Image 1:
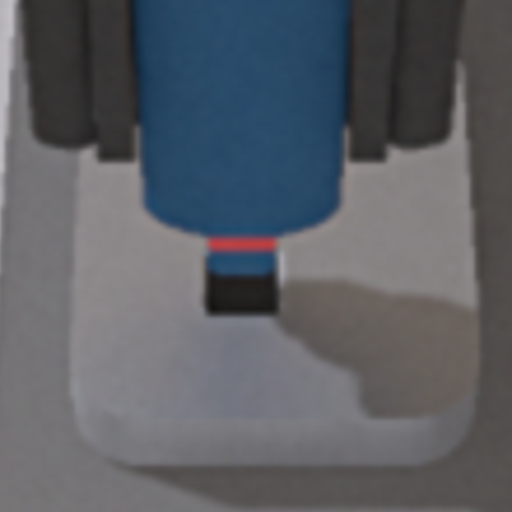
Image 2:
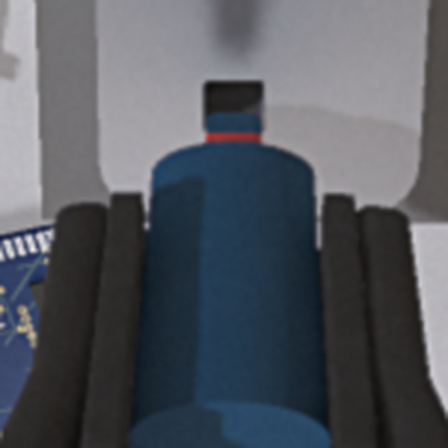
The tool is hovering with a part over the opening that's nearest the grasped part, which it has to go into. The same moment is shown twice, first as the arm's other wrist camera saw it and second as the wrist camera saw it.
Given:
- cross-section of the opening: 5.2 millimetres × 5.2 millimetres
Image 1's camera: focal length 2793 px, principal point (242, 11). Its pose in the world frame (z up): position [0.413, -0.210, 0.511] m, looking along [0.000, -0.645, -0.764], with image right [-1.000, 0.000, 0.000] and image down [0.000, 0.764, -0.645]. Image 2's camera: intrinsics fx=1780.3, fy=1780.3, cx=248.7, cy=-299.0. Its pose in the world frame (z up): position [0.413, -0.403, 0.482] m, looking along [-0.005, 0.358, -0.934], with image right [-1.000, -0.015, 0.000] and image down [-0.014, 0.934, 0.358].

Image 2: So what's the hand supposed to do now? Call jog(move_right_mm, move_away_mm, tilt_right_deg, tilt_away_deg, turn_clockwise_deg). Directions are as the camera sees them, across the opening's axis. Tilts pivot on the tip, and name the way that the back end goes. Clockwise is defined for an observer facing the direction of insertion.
jog(0.0, 0.0, 0, 0, 0)
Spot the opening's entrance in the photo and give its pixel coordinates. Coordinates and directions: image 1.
(242, 282)
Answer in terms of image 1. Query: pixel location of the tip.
(242, 257)
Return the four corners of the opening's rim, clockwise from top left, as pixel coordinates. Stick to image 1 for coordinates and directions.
(204, 251), (280, 251), (280, 314), (203, 314)
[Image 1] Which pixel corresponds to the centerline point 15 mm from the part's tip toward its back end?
(242, 119)
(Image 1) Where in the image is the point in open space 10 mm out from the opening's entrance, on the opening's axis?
(242, 194)
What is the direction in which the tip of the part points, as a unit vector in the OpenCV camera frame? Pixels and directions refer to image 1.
[0.00, 0.64, 0.76]
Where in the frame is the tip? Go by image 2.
(233, 127)
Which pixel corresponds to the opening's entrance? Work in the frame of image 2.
(234, 107)
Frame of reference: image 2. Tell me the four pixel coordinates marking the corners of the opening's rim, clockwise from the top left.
(203, 80), (265, 81), (264, 133), (203, 132)
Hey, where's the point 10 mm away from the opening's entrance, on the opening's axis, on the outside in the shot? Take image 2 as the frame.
(233, 179)
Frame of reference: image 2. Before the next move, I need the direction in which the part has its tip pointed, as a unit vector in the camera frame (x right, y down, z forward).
[0.00, -0.36, 0.93]
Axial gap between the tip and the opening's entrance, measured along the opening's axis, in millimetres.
3 mm
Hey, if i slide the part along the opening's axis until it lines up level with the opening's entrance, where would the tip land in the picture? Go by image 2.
(234, 107)
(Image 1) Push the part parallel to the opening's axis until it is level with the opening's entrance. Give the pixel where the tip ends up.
(242, 282)
